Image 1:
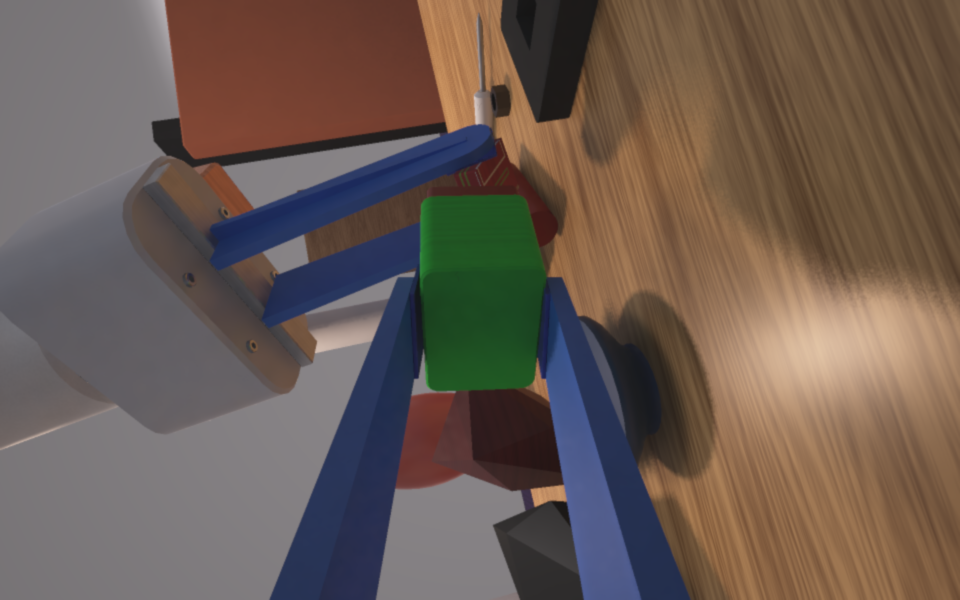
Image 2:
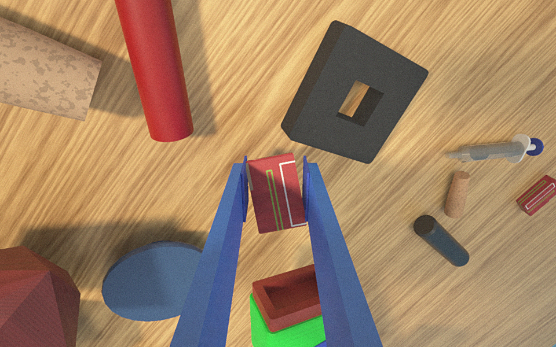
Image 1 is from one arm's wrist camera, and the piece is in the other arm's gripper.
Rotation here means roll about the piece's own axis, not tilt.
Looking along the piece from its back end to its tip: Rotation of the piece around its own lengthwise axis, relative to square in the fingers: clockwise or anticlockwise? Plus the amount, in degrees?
clockwise, 2°
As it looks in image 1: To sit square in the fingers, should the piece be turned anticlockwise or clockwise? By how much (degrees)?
clockwise, 2°
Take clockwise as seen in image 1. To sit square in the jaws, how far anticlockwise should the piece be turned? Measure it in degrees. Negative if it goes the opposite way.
-2
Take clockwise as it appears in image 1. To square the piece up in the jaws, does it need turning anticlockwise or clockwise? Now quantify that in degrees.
clockwise, 2°
